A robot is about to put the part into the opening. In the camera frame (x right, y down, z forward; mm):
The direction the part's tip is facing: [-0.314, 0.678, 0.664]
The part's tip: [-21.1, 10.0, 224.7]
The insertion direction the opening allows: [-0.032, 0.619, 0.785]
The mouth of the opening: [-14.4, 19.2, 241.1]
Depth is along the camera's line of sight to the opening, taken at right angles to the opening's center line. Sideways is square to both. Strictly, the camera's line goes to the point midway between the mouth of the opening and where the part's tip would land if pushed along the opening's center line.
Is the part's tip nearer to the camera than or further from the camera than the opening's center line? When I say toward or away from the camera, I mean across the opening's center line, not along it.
Nearer
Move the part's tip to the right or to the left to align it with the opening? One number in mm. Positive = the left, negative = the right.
-7.6
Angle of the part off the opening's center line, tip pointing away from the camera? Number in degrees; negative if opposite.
-6
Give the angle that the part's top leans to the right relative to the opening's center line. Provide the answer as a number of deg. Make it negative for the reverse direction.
17
